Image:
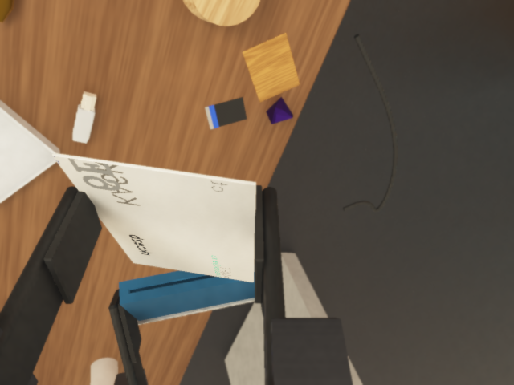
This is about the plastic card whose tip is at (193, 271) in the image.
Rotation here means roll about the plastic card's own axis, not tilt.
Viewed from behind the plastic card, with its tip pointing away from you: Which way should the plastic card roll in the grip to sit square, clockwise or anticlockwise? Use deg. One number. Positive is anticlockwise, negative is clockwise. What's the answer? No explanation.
9
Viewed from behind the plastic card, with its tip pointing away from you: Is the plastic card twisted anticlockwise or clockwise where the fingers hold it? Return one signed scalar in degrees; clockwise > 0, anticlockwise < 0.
9
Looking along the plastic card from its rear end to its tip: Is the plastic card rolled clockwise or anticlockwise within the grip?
clockwise
